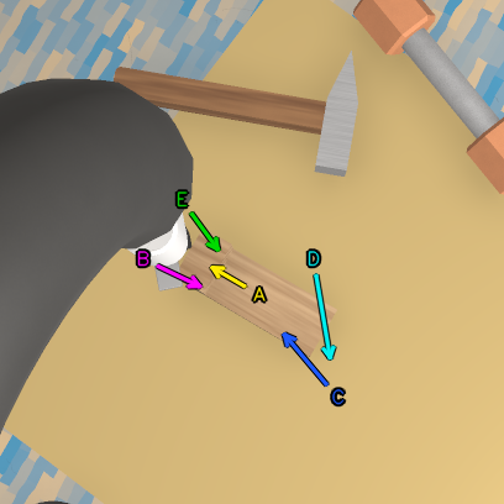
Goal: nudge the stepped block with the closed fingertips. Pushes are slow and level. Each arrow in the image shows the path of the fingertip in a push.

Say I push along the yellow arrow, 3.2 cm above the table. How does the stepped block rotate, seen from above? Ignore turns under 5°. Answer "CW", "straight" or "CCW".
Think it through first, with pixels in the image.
The push goes from (244, 286) to (212, 267).
In the image, it goes mostly left.
The center of mass is at (243, 286).
The push's line passes through the center of mass.
Pushing left, through the center of mass, slides it with almost no turn.
Answer: straight
